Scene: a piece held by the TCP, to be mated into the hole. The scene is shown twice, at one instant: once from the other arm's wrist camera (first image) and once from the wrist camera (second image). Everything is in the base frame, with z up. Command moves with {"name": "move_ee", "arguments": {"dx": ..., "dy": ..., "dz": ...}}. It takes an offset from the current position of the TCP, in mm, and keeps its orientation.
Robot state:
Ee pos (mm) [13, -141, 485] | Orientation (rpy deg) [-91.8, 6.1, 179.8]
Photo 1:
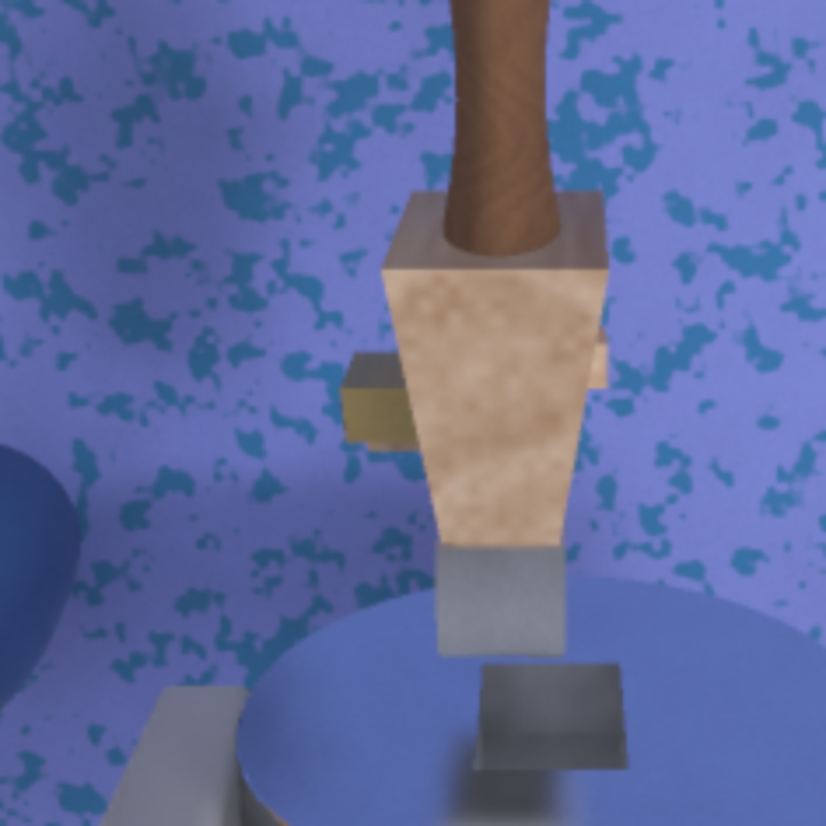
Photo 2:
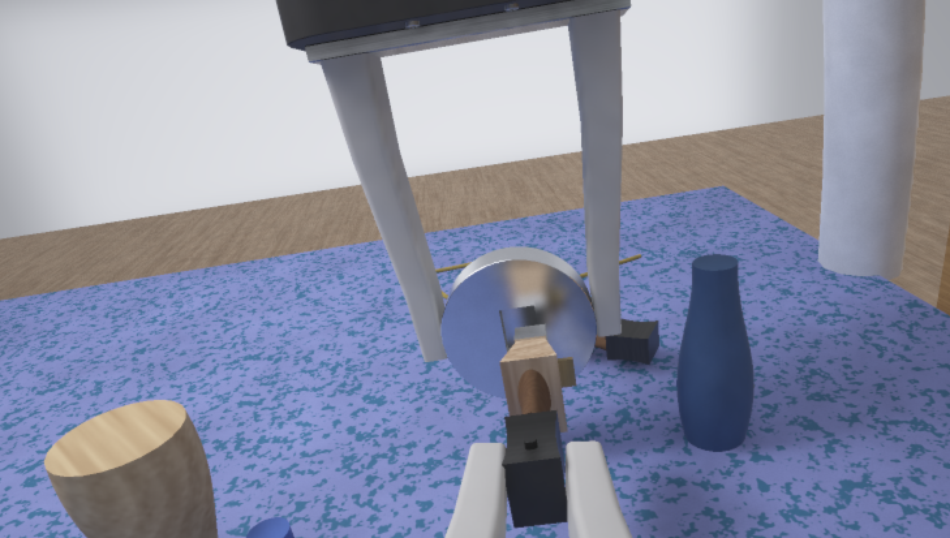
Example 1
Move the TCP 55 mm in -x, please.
{"name": "move_ee", "arguments": {"dx": -55, "dy": 0, "dz": 0}}

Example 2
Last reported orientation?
[-91.8, 6.1, 179.8]
